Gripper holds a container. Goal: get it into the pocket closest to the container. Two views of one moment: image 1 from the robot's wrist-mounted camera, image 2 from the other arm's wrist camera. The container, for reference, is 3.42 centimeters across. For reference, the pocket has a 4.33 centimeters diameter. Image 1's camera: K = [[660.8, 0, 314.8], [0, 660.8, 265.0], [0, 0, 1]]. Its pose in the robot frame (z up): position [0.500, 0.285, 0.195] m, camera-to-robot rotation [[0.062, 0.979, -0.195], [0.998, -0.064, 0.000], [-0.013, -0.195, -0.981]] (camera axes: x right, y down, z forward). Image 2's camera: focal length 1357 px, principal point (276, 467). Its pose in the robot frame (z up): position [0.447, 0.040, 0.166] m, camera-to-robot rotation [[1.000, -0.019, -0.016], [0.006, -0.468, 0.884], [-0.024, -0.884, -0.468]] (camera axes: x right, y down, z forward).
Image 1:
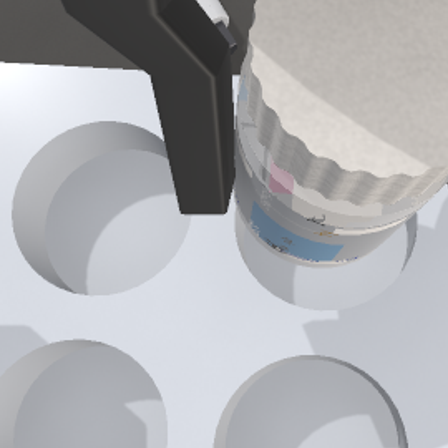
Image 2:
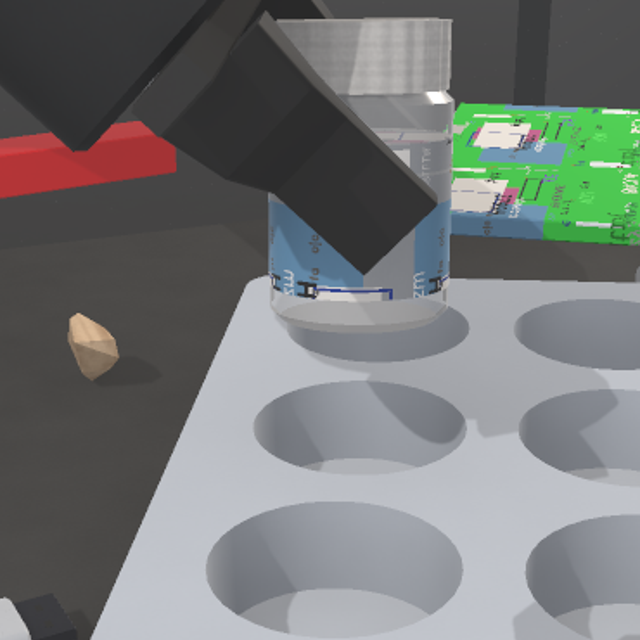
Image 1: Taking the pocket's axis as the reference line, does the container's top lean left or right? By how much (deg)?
right, 9°
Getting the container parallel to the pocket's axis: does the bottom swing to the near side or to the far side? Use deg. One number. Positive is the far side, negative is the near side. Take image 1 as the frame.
0
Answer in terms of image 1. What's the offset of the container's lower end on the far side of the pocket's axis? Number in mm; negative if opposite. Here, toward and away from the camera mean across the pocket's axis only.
0
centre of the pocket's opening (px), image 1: (325, 219)
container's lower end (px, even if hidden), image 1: (318, 186)
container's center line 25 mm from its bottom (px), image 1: (340, 139)
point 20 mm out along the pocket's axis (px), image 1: (326, 194)
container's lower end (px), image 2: (358, 315)
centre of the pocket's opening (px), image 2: (359, 424)
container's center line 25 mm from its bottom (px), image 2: (359, 184)
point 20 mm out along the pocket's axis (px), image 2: (359, 333)
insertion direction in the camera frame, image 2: [0.02, 0.88, 0.47]
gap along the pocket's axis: 24 mm
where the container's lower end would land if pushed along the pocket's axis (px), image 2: (357, 428)
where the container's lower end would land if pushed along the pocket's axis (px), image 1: (318, 218)
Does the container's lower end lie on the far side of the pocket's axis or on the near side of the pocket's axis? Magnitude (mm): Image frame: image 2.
near side, 2 mm
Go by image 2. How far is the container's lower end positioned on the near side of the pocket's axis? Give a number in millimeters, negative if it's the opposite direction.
2
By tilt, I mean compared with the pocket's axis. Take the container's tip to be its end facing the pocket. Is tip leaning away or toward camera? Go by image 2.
toward
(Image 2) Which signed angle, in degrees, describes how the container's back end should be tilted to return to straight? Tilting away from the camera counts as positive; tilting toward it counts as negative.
-9°
